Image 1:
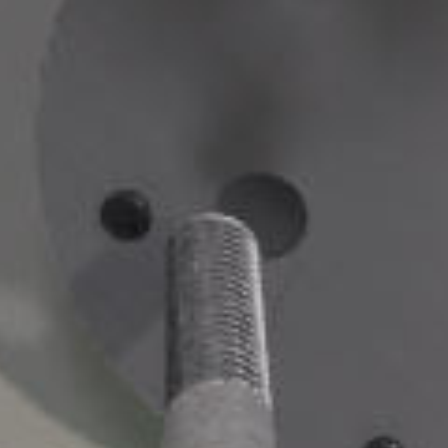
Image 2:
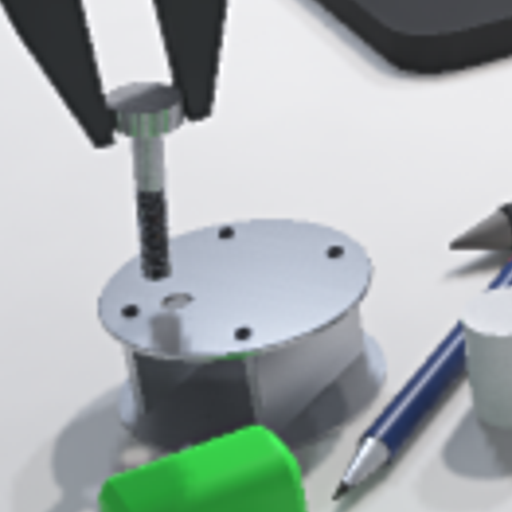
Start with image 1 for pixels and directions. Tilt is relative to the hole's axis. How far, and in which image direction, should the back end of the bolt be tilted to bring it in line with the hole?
6.4° to the left
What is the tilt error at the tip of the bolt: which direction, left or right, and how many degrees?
Left, 6.4°
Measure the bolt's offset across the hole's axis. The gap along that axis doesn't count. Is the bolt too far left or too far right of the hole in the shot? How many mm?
Left, 3.4 mm
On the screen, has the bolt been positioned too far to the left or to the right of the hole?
It has been positioned too far to the left.
